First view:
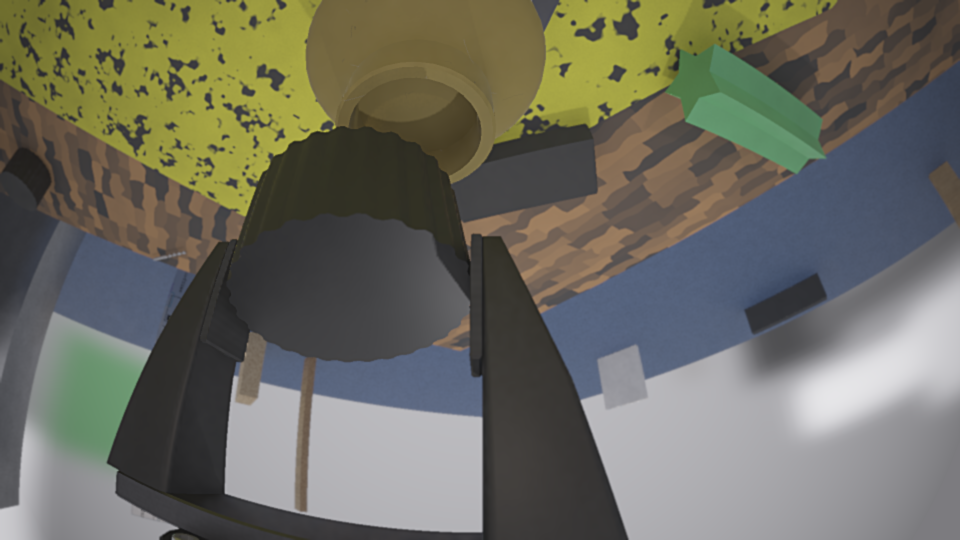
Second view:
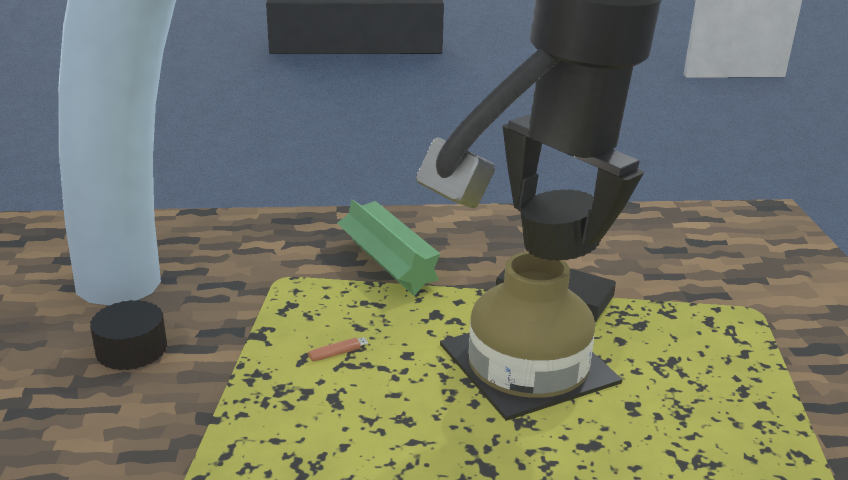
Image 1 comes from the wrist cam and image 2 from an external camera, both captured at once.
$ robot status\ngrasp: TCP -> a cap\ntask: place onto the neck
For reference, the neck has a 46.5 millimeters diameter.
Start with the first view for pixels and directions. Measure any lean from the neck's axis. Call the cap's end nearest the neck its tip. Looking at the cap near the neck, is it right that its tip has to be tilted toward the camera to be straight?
Yes

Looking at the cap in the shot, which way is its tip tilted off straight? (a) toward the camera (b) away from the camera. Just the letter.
b

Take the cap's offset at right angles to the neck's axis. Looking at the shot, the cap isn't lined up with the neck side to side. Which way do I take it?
Right

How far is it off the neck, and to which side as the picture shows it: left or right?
13 mm to the left

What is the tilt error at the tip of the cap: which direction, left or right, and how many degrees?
Left, 6°

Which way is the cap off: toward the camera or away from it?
Away from the camera, 10 mm.

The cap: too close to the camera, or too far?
Too far
